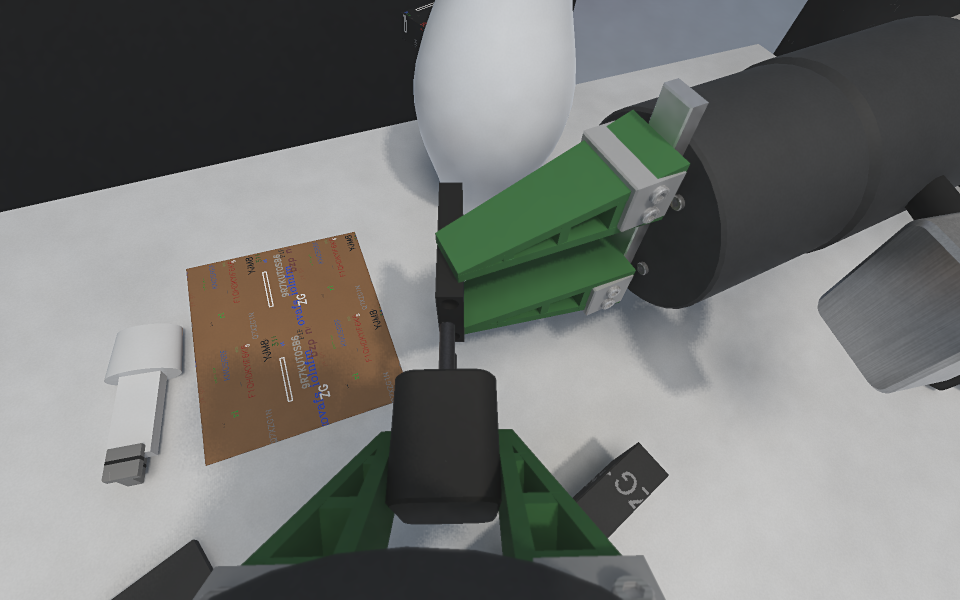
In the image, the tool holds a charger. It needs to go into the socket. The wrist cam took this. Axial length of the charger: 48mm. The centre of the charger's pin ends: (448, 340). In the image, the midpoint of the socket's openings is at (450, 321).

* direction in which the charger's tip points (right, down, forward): [-0.02, -0.84, 0.54]
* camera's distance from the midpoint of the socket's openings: 13.7 cm
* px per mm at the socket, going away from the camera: 1.7
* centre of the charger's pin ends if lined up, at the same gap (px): (450, 334)
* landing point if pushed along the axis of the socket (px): (449, 327)
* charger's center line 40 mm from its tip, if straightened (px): (446, 480)

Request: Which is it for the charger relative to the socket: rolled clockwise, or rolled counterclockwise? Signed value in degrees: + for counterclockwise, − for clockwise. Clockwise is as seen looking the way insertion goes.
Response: 0

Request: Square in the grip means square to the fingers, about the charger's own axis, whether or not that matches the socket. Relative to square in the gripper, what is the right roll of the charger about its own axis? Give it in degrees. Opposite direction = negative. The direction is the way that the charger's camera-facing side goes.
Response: 0

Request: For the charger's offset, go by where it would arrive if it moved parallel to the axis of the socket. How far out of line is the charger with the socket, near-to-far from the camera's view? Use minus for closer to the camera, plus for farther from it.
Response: +3.8 mm
